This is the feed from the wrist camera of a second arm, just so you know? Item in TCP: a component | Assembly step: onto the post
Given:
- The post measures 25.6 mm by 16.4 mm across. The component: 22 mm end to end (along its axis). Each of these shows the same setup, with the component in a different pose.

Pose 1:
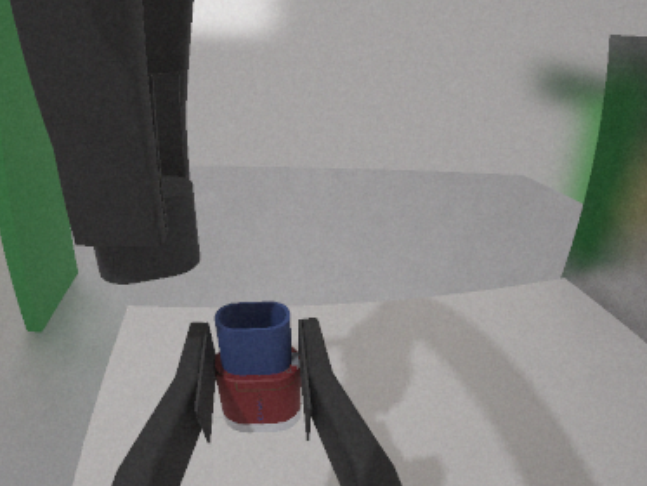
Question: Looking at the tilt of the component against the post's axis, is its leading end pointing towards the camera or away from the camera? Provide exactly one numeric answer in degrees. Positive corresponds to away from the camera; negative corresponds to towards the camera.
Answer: 1
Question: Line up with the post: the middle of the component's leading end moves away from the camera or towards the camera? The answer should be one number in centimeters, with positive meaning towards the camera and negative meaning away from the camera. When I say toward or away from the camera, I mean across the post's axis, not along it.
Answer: -0.70
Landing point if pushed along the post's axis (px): (166, 340)
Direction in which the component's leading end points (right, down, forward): [0.01, 0.94, 0.33]

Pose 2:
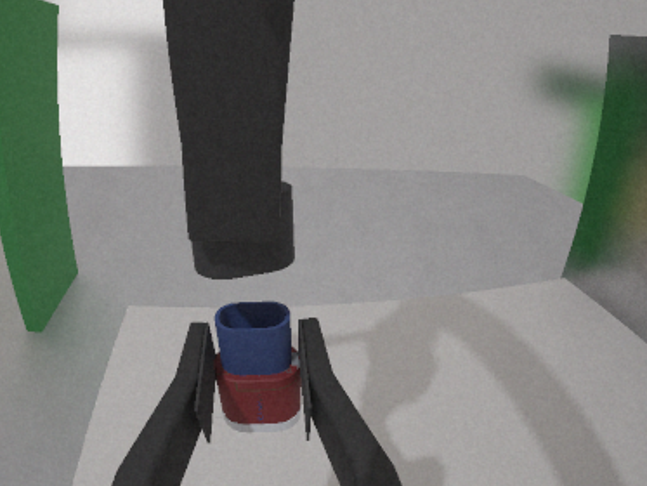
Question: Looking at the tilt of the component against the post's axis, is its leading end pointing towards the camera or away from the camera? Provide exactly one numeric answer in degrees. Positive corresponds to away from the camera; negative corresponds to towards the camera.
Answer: -4
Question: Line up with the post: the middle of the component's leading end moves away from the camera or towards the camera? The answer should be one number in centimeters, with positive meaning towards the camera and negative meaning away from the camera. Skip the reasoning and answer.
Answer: -0.65
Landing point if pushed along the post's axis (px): (250, 327)
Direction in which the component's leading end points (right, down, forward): [0.04, 0.97, 0.25]

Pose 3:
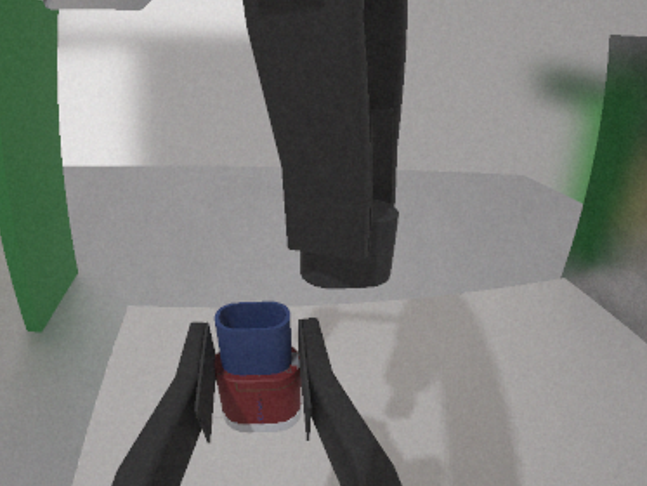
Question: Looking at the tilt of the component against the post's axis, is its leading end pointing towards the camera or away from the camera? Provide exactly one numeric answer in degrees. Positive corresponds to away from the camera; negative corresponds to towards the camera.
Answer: 0
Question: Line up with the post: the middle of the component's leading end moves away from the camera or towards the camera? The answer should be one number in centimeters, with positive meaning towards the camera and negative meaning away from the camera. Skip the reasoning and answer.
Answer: 0.25
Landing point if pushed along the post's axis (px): (343, 308)
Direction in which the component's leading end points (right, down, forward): [-0.01, 0.95, 0.32]

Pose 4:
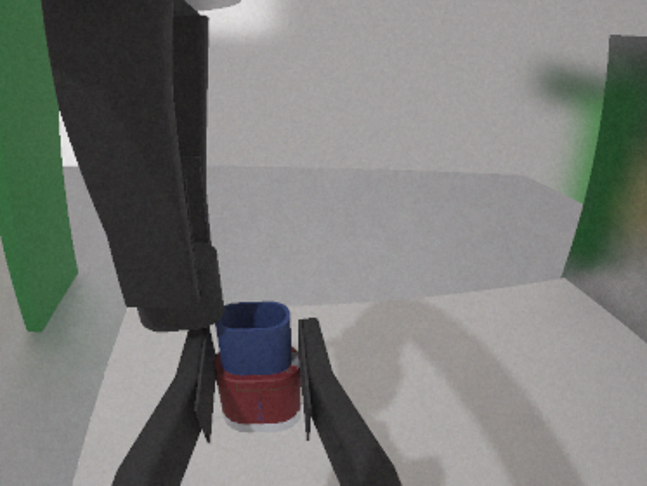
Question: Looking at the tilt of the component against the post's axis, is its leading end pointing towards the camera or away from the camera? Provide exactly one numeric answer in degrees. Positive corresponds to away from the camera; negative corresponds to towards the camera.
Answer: 2
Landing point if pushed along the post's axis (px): (182, 315)
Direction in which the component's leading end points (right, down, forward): [0.03, 0.94, 0.35]

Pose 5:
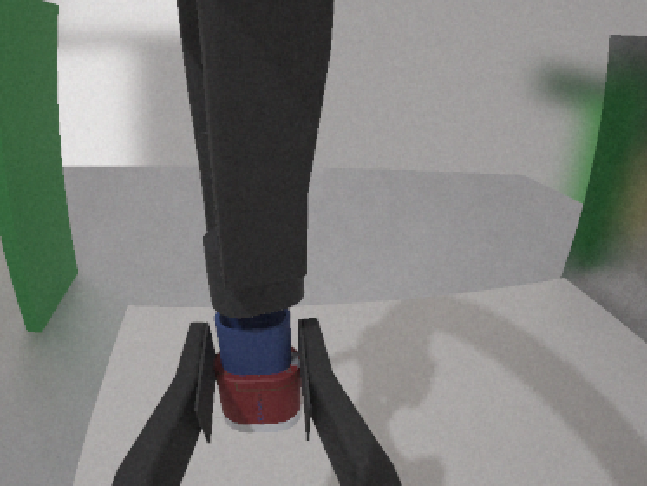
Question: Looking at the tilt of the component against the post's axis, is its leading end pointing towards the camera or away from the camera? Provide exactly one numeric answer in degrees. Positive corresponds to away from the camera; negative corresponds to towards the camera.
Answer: 0
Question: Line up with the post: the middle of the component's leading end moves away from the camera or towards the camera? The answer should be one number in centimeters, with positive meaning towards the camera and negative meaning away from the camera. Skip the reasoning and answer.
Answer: -0.36
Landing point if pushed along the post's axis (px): (259, 321)
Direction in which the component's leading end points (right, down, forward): [0.04, 0.95, 0.32]

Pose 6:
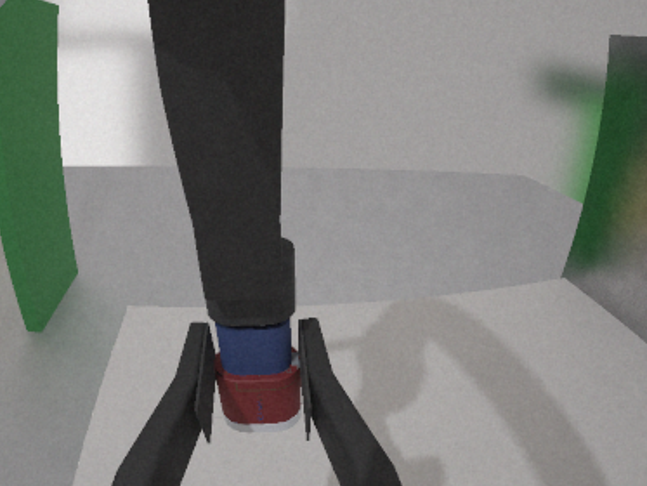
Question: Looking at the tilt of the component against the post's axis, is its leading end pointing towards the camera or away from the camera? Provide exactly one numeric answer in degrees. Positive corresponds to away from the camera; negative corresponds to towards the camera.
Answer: 0
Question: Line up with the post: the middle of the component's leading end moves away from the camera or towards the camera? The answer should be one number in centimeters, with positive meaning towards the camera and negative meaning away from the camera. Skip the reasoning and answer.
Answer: 0.00
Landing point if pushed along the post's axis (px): (252, 315)
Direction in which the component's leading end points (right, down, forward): [0.04, 0.95, 0.32]

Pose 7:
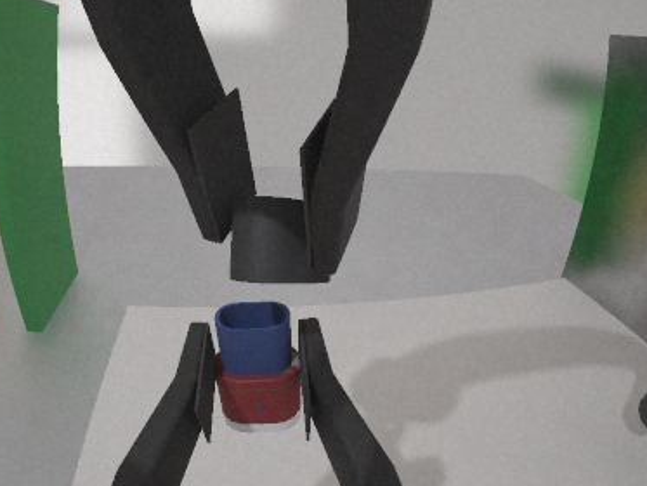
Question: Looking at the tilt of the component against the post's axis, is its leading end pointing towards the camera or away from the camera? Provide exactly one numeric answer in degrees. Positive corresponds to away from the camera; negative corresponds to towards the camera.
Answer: -27
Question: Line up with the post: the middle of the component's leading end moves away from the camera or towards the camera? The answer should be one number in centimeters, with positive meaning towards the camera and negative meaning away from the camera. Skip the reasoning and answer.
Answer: -1.37
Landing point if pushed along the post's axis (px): (283, 339)
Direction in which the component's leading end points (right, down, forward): [-0.04, 0.99, -0.15]

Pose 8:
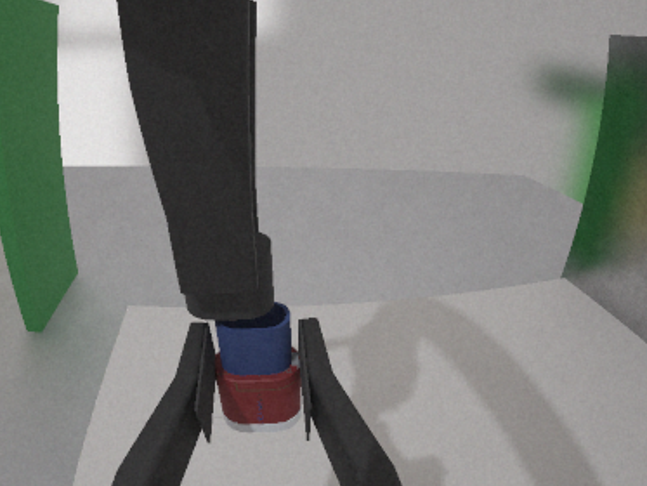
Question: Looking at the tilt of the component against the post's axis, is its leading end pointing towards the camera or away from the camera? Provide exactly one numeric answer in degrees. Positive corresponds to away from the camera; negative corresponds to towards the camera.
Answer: 0
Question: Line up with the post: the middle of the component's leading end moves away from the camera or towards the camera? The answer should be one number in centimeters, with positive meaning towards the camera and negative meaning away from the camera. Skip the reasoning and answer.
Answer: 0.22
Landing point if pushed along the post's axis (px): (231, 313)
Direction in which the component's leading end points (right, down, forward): [0.04, 0.95, 0.32]
